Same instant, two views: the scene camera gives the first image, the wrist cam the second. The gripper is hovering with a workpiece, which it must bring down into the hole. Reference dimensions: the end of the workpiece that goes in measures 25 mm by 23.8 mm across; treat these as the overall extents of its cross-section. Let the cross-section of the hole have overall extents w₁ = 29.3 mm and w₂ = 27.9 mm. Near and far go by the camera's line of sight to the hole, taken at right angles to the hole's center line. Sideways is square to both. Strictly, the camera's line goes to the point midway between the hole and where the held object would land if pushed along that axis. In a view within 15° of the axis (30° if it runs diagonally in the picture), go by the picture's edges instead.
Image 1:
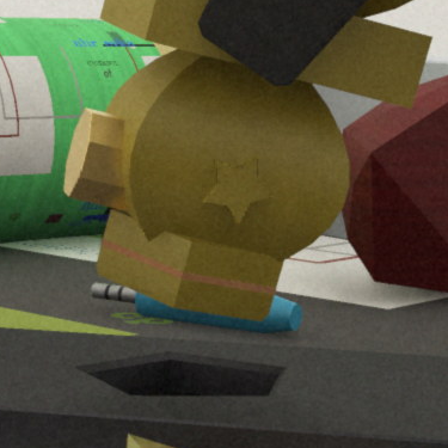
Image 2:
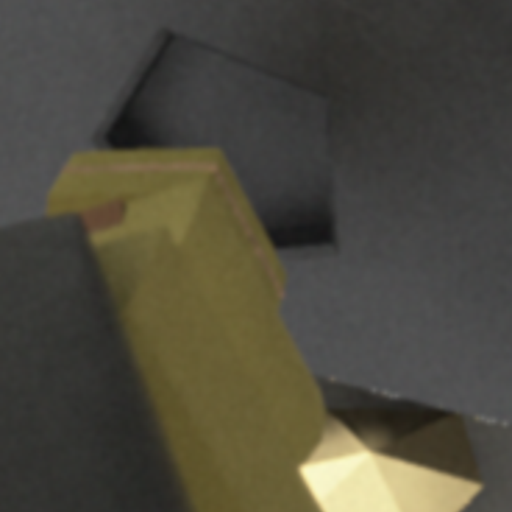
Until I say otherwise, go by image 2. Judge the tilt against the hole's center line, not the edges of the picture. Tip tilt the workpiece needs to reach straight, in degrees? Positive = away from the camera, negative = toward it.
-9°

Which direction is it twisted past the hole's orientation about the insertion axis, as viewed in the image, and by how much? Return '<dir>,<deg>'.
counterclockwise,22

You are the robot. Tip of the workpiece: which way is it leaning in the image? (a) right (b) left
b

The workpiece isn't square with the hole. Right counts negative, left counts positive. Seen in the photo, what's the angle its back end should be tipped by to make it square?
10°

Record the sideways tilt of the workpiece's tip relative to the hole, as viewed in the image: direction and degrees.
Left, 10°

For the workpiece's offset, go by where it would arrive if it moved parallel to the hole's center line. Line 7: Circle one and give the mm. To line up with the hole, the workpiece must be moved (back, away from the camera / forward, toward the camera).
Forward, toward the camera, 2 mm

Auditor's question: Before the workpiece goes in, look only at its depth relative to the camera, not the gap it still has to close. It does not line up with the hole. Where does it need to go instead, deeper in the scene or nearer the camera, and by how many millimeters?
Nearer the camera, 2 mm
